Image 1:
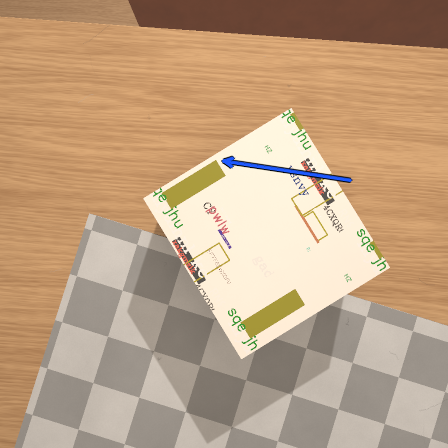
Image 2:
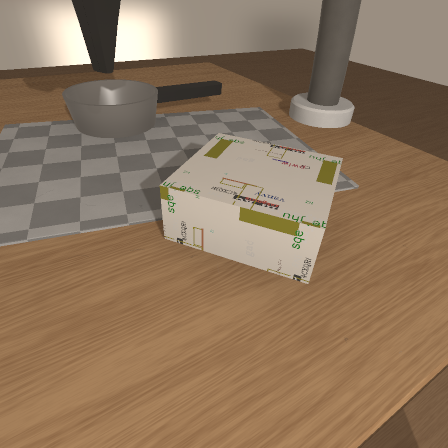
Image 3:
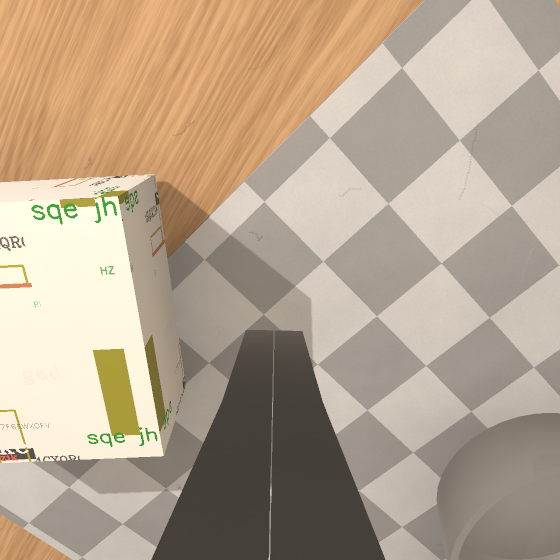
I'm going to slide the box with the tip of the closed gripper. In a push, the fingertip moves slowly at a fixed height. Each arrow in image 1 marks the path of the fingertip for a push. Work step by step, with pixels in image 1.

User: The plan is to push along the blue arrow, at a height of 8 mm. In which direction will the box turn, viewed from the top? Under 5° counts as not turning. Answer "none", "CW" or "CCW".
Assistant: Center of mass: (260, 232)
Path: (350, 180) to (224, 161)
Looking along the push, its line passes 47 mm right of the center of mass.
Pushing on the right turns it counterclockwise.
Answer: CCW
